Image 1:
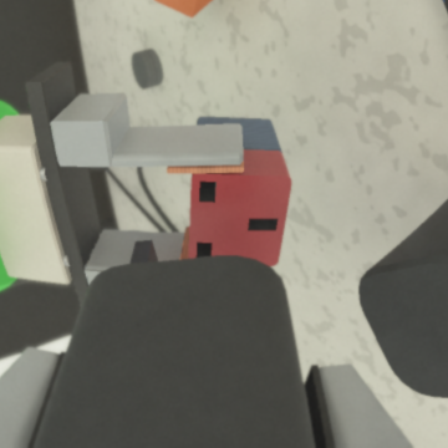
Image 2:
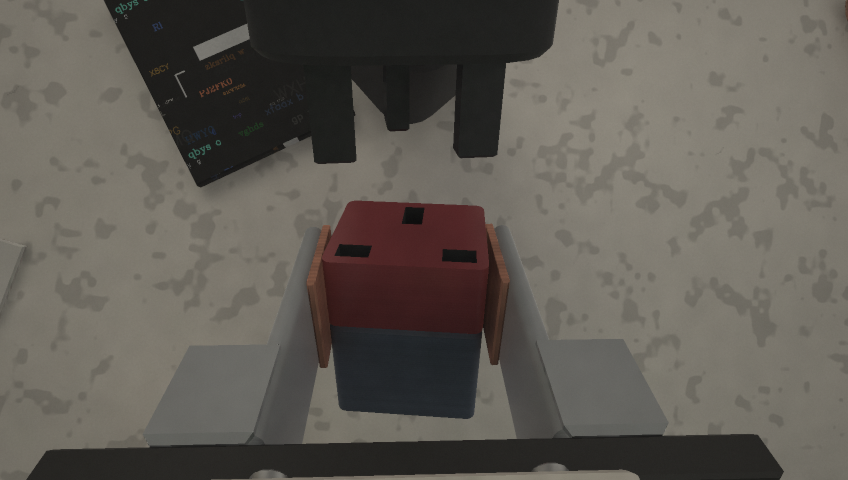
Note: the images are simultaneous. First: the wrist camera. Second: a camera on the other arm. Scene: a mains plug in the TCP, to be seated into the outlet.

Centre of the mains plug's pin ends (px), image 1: [195, 278]
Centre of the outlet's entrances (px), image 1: [237, 224]
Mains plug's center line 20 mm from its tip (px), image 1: [191, 340]
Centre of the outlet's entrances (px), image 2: [410, 230]
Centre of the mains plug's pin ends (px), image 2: [400, 138]
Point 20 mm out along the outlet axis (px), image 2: [410, 144]
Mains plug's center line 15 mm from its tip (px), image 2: [399, 46]
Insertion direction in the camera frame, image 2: [-0.01, 0.86, 0.50]
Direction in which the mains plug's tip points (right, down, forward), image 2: [-0.01, 0.86, 0.50]
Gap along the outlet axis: 25.2 mm
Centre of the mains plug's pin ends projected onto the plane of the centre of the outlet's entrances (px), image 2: [401, 258]
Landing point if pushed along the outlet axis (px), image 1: [198, 221]
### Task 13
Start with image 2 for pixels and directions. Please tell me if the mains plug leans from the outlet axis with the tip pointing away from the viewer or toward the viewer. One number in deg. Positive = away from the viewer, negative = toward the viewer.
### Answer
0
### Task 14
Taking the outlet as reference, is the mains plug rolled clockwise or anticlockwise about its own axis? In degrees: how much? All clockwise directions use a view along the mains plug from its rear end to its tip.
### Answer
12° anticlockwise
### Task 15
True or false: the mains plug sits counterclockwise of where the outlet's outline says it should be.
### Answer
True.
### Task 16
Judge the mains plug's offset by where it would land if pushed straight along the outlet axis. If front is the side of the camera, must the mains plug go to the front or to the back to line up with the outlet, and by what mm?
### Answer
To the back, 11.5 mm.
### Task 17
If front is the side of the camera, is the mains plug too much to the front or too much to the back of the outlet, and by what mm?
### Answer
Too much to the front, 11.5 mm.
